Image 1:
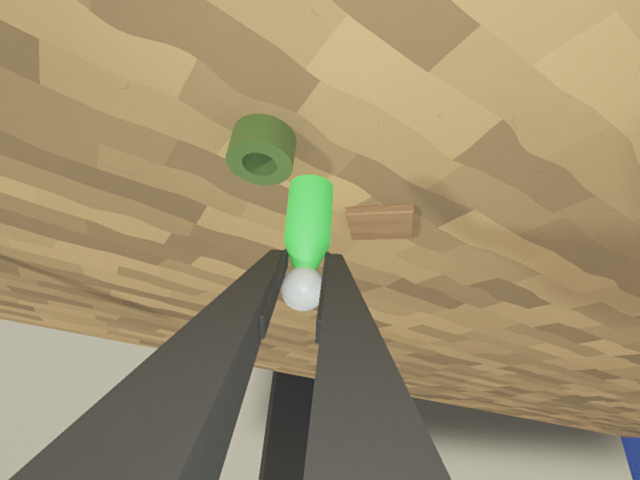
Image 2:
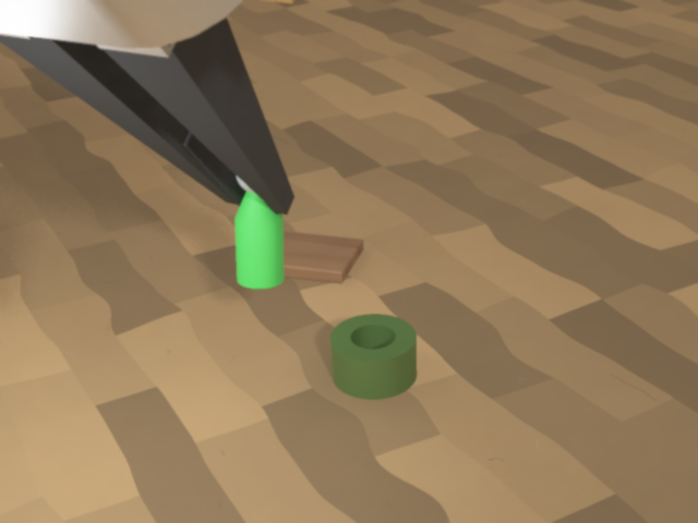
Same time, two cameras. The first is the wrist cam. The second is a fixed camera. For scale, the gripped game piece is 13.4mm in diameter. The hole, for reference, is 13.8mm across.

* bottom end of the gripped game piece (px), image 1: (311, 185)
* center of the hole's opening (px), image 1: (259, 164)
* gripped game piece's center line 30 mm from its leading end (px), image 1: (304, 280)
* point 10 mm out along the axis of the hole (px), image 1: (255, 184)
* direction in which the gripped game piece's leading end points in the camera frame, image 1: [0.06, -0.93, 0.37]
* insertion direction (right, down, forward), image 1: [0.08, -0.87, 0.49]
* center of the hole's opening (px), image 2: (373, 336)
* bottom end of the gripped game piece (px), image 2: (260, 280)
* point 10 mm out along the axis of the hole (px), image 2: (372, 308)
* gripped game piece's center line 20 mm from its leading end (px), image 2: (258, 214)
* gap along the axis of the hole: 25.9 mm
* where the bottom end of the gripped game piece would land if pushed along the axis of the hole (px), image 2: (267, 356)
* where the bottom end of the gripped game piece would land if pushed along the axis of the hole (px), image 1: (318, 124)
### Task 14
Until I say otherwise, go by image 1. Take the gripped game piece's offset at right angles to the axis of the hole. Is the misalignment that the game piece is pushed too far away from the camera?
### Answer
No
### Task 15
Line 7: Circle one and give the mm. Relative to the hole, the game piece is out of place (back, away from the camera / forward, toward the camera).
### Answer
Forward, toward the camera, 26.8 mm
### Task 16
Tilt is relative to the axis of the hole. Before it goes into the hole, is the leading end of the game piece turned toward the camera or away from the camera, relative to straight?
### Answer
toward
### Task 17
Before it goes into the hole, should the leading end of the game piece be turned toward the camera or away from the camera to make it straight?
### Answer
away
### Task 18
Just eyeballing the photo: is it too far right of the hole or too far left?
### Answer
It's too far right.
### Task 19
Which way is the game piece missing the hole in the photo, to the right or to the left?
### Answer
It's missing it to the right.
